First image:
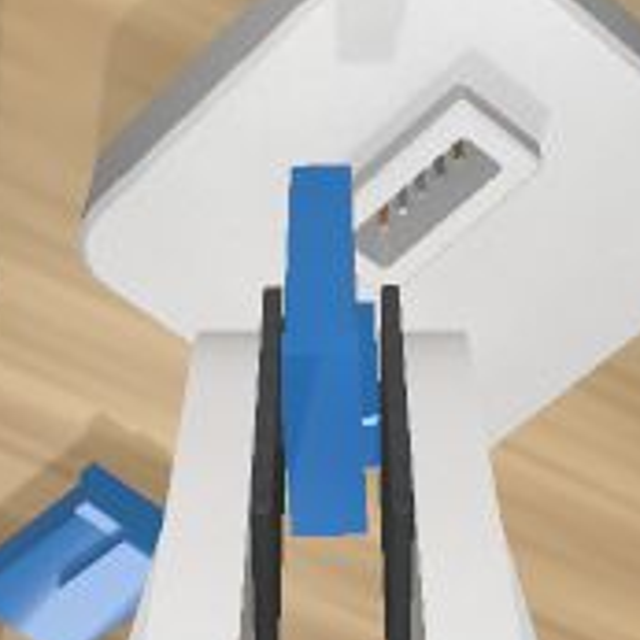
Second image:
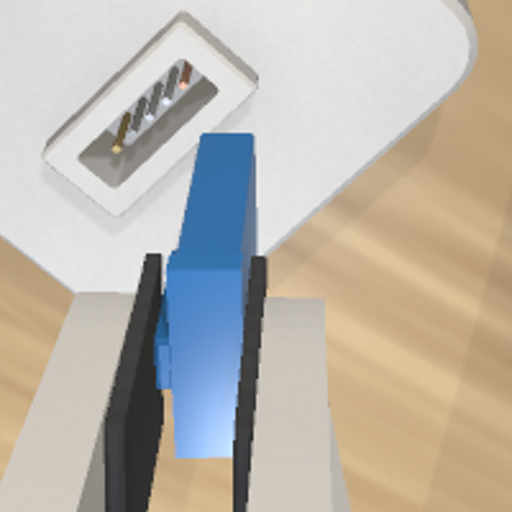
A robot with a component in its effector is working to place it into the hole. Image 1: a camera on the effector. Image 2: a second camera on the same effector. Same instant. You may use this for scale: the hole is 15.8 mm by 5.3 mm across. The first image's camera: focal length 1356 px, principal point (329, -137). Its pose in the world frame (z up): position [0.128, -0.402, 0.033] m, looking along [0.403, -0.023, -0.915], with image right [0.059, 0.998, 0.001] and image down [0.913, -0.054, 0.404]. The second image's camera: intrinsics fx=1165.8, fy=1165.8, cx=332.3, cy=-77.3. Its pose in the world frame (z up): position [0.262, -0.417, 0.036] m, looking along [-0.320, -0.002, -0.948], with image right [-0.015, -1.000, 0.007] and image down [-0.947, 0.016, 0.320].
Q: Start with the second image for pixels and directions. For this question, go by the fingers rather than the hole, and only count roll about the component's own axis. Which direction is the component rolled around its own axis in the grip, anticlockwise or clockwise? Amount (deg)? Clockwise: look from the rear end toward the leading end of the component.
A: 2° anticlockwise
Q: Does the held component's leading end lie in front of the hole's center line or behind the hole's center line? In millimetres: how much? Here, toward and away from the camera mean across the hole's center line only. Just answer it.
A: 2 mm behind
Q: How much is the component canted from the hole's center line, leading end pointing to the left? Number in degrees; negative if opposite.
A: 0
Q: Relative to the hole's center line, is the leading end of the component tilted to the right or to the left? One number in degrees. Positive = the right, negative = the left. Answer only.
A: 0
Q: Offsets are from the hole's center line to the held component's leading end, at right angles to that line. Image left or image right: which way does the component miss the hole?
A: Image right
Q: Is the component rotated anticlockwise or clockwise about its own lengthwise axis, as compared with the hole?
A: Anticlockwise
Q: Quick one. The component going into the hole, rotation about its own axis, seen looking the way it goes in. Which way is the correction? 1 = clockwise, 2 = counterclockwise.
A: 1
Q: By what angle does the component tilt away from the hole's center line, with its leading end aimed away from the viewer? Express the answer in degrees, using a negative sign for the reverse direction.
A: 0
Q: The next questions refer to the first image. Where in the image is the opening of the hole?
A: (422, 205)
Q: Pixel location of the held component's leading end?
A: (324, 238)
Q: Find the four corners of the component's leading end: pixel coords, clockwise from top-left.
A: (289, 163), (350, 161), (357, 309), (299, 311)
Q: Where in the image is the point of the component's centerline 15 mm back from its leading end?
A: (324, 372)
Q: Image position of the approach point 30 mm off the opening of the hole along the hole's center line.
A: (449, 474)
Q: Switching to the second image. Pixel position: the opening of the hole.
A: (147, 124)
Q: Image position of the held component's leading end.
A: (229, 205)
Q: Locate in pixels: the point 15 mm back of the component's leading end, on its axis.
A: (215, 307)
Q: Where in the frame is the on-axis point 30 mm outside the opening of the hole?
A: (89, 319)
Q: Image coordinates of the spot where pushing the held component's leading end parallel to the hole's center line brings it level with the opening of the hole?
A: (236, 157)
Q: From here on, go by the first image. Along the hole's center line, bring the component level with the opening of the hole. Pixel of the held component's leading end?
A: (324, 174)
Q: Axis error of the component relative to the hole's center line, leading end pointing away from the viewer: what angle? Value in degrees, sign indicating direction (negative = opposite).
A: 0
